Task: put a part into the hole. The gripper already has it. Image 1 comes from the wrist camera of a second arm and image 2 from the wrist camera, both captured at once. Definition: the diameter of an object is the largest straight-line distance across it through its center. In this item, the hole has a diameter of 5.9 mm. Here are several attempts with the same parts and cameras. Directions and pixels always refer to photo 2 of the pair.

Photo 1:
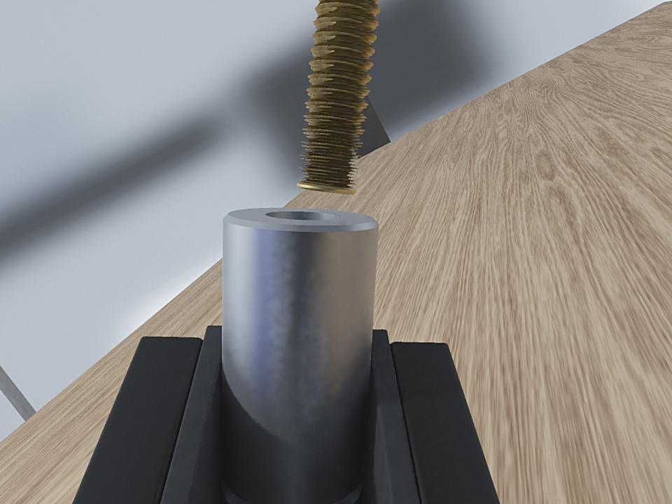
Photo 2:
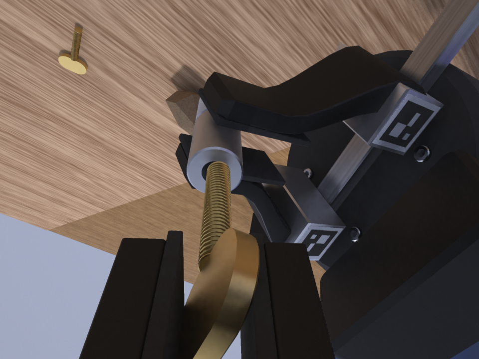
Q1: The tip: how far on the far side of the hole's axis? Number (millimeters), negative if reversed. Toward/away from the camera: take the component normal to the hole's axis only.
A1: -1.7
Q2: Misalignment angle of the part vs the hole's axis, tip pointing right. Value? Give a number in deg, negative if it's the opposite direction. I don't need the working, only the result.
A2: -0.1

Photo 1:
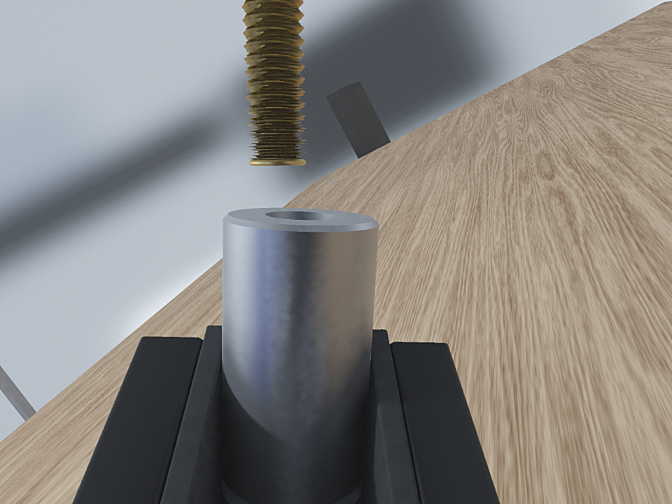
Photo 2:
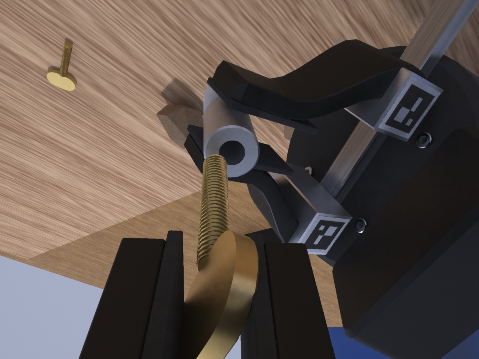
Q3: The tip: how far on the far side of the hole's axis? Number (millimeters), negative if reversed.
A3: +0.3
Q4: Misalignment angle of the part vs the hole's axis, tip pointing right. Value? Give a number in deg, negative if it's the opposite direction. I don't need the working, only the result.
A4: +2.2

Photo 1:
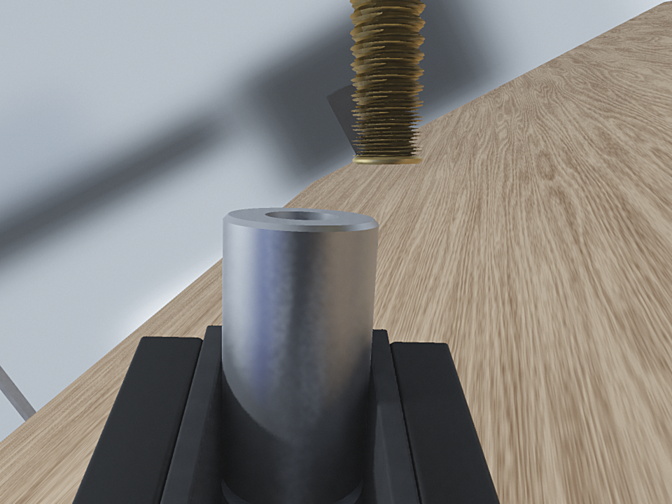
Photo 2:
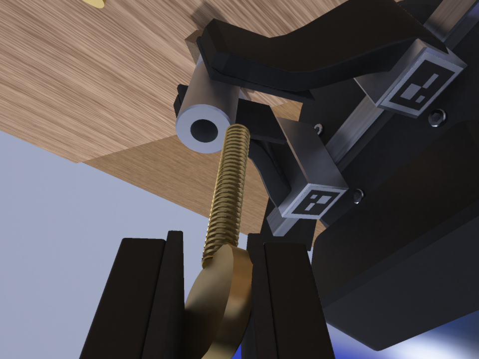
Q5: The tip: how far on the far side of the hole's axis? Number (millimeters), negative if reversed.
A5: -4.2
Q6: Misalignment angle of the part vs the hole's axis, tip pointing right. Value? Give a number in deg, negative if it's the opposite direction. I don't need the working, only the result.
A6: +0.4
